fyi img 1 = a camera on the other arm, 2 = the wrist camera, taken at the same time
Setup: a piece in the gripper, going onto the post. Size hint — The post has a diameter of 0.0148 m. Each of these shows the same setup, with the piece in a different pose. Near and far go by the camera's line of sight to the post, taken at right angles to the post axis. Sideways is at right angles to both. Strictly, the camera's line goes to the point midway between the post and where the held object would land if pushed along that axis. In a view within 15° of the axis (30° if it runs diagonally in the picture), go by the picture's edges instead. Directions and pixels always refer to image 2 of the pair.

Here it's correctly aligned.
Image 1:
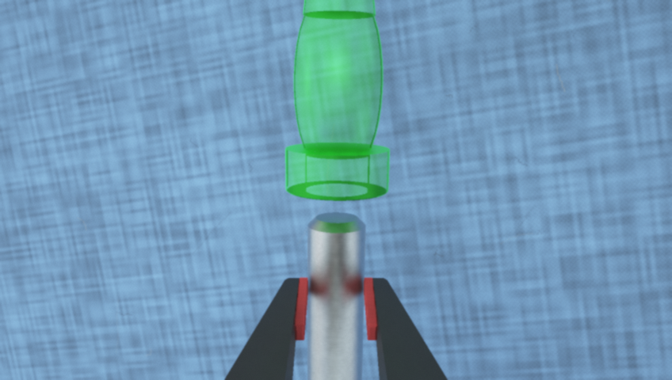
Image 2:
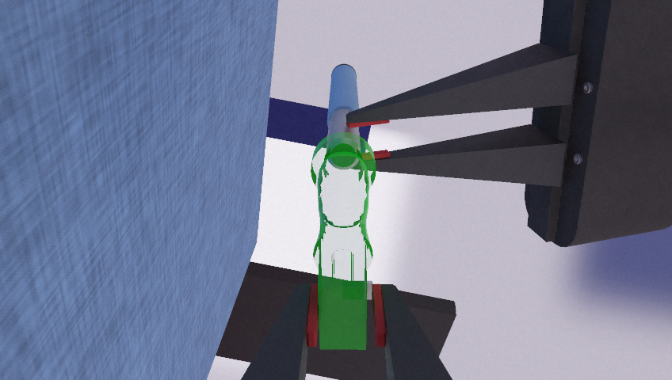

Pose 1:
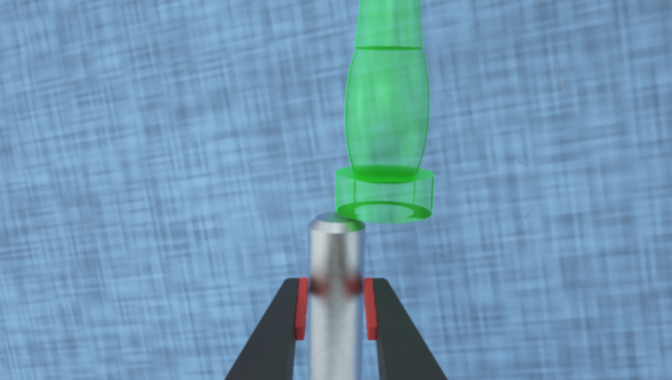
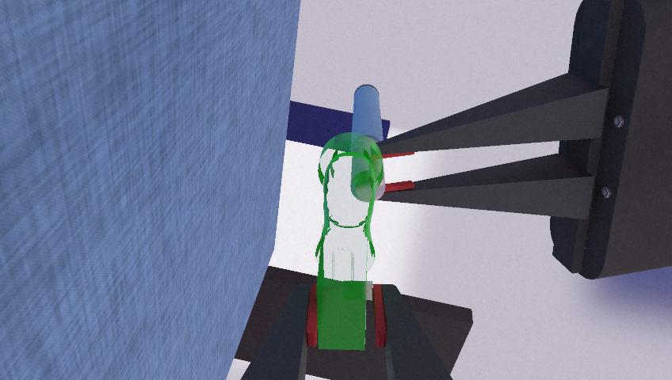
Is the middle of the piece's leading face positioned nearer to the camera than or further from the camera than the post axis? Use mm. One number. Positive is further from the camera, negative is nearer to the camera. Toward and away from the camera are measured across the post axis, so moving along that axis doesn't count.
-12.0

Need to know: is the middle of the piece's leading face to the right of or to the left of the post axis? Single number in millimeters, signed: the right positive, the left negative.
-7.2
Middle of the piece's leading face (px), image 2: [351, 161]
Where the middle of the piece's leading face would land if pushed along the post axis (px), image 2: [351, 161]

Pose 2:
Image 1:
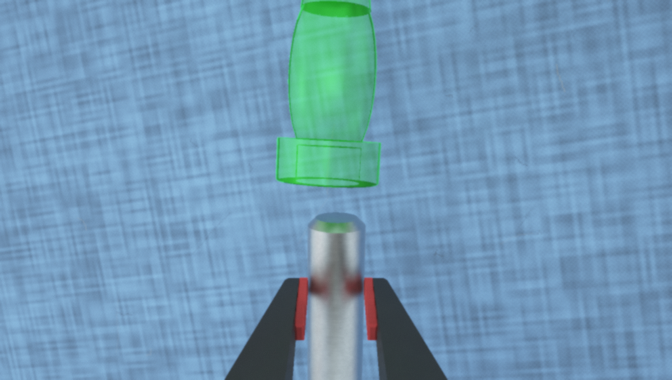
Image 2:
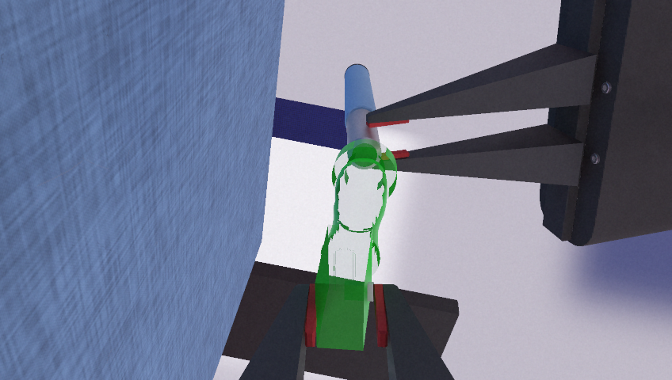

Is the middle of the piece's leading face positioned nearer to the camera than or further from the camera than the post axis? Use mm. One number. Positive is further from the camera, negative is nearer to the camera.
+2.5
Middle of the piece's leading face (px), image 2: [365, 168]
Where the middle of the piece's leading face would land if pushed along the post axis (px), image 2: [364, 160]

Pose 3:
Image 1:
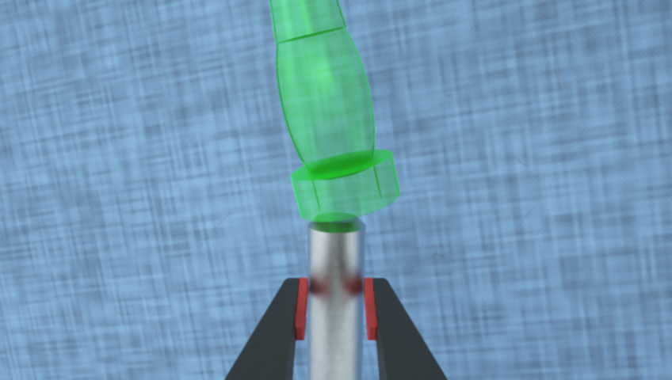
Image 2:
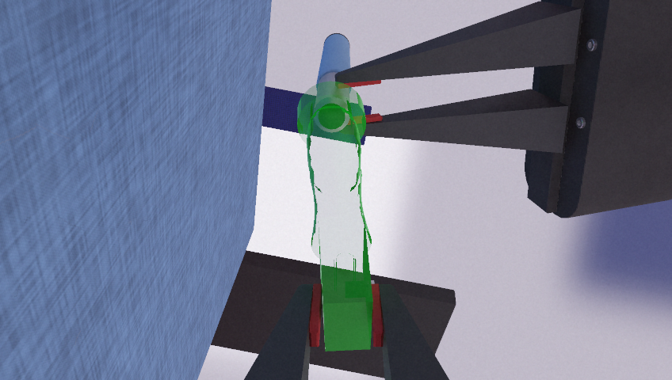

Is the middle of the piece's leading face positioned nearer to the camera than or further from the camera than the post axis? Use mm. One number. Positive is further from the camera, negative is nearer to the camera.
-3.3

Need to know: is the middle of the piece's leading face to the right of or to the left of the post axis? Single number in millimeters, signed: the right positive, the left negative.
-0.6
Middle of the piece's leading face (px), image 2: [330, 110]
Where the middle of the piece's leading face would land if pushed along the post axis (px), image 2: [330, 108]

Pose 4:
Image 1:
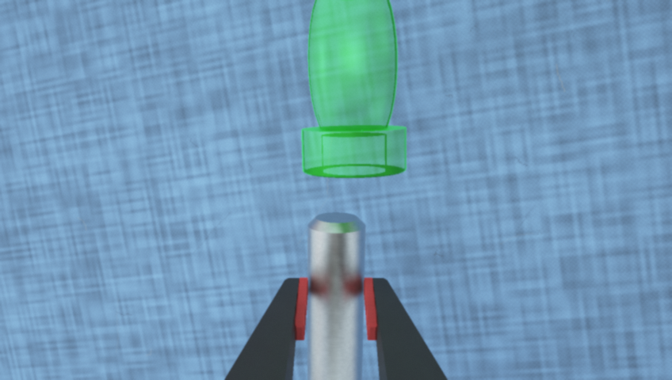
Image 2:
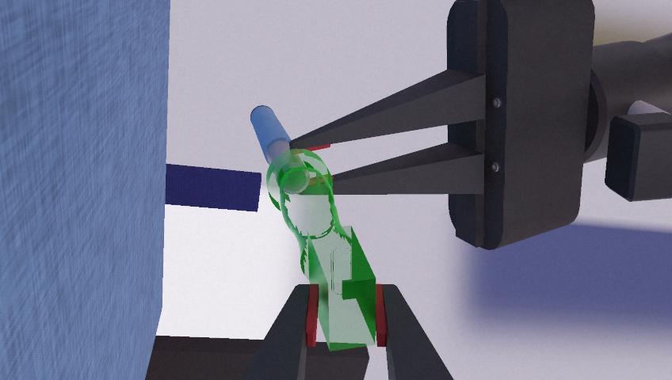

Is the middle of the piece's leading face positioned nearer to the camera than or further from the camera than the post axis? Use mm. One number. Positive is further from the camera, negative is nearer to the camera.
-4.0
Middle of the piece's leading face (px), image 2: [297, 178]
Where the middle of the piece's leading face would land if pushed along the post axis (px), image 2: [293, 170]

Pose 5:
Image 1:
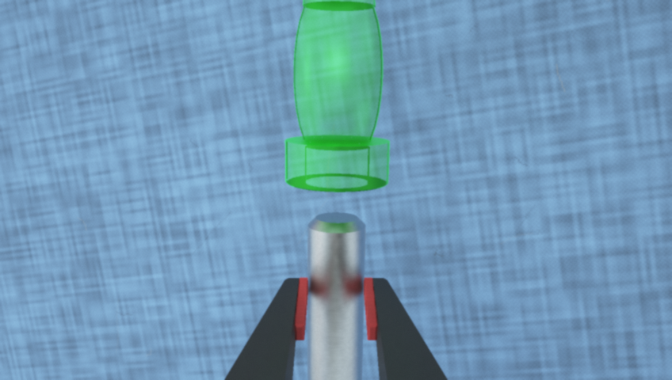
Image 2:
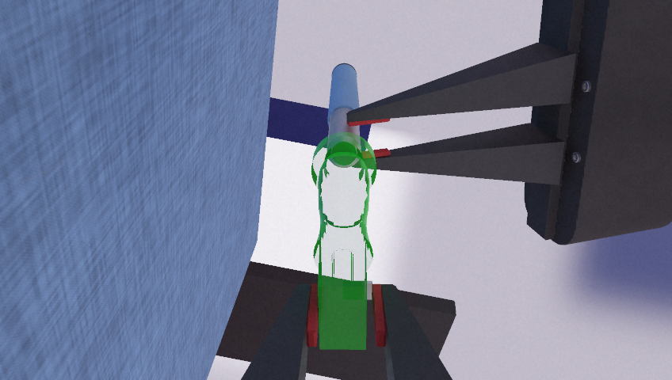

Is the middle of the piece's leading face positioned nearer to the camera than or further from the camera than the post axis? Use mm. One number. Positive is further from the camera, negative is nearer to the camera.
+0.1

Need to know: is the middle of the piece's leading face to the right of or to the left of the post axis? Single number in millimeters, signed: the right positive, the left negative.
0.0
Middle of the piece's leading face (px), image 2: [344, 161]
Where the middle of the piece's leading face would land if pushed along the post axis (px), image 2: [344, 153]
